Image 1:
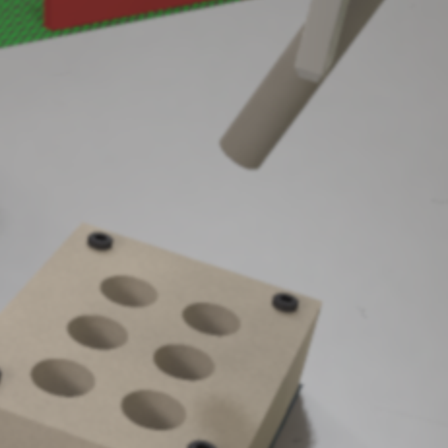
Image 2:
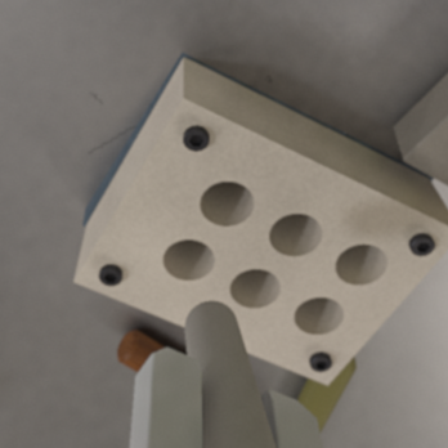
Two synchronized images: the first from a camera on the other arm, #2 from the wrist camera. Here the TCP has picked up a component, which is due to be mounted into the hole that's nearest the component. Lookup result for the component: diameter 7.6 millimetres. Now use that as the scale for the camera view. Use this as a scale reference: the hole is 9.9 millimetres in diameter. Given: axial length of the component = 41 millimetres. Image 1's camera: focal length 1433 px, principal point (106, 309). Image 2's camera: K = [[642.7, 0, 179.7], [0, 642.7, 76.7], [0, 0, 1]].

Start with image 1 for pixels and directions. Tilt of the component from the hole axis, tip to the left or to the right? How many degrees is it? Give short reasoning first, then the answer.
Tip at (238, 156)
20 mm back along its center line: (313, 53)
If it were straight, that would be at (265, 36)
The difference has a component of 50.0 px to the right
At about 6.7 px/mm, that's 50.0 / 6.7 = 7.5 mm
Its rear end leans asin(7.5 / 20) = 22° that way, so its tip points to the left
Final answer: 22 degrees left
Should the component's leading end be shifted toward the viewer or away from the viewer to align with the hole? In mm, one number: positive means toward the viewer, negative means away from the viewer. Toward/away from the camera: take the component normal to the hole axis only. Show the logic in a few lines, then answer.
Image 1: tip at (238, 156), hole at (211, 319)
Image 2: tip at (211, 325), hole at (227, 204)
Let g be the gap along the axis, d the offset away from image 1's camera, and s the offset to the right in image 1
s ≈ -1.8 mm
In image 1 it looks 25.8 mm out along the axis: 0.85 g + 0.52 d = 25.8
In image 2 it looks -3.9 mm across the axis (right is positive): -0.92 d + 0.4 s = -3.9
Solving: g = 28.2 mm, d = 3.5 mm
Final answer: 3.5
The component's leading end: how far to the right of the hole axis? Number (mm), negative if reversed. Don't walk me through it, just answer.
-1.8
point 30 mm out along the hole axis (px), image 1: (249, 157)
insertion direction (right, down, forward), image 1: [-0.16, 0.83, 0.53]
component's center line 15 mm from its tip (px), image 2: (222, 379)
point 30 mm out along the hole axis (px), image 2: (239, 332)
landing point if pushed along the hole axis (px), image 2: (206, 207)
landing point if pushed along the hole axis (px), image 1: (203, 306)
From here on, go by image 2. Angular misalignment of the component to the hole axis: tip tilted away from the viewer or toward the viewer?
away
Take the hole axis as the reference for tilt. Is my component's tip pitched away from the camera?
Yes.
